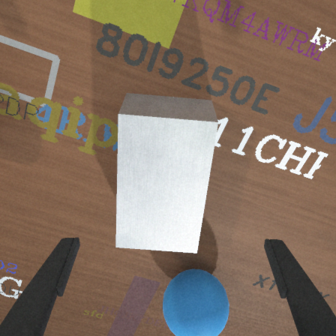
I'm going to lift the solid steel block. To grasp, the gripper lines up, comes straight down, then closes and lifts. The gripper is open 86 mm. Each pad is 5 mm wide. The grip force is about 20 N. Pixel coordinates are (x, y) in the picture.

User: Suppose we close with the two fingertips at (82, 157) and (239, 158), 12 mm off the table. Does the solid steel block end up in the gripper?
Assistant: Yes
